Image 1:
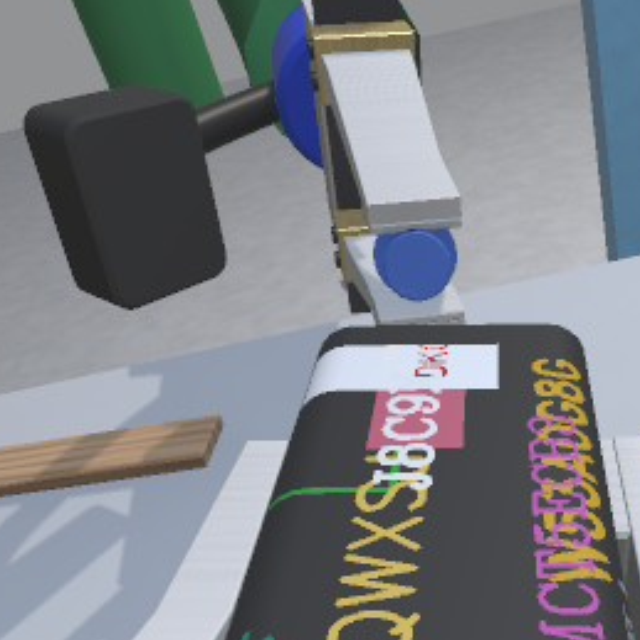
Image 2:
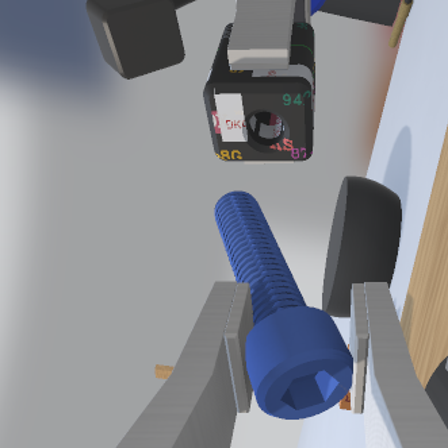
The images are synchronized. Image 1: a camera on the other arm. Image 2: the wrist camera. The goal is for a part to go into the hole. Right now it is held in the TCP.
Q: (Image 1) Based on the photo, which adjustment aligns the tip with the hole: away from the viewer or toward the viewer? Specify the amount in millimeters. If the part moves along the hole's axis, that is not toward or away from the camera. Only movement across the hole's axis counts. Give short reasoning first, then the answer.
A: Image 1: tip at [417, 266], hole at [469, 465]
Image 2: tip at [236, 210], hole at [265, 132]
Let g be the gap along the axis, d the offset away from image 1's camera, and s the offset to the right in image 1
s ≈ -10.1 mm
In image 1 it looks 33.4 mm out along the axis: 0.58 g - 0.81 d - 0.07 s = 33.4
In image 2 it looks -4.3 mm across the axis (right is positive): 0.93 d + 0.37 s = -4.3
Solving: g = 55.5 mm, d = -0.6 mm
Answer: Away, 0.6 mm
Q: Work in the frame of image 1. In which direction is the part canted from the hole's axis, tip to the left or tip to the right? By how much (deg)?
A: Right, 3°
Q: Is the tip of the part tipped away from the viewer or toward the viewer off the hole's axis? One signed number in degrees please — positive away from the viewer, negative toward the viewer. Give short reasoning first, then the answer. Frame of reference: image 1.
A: Tip at [417, 266]
50 mm back along its center line: [415, 255]
If it were straight, that would be at [433, 173]
The difference has a component of 78.2 px away from the viewer
At about 4.48 px/mm, that's 78.2 / 4.48 = 17.5 mm
Its tail end leans asin(17.5 / 50) = 20° that way, so its tip points toward the viewer
Answer: -20
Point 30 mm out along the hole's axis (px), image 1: [473, 347]
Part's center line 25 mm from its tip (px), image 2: [260, 268]
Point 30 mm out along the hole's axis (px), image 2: [257, 184]
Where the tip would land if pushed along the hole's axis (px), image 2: [256, 103]
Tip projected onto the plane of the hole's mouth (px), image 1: [385, 452]
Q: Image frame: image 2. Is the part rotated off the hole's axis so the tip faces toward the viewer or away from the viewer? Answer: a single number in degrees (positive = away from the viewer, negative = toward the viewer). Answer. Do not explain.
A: 11
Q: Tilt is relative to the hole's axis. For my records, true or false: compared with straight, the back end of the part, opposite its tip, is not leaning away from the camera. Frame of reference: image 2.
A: True
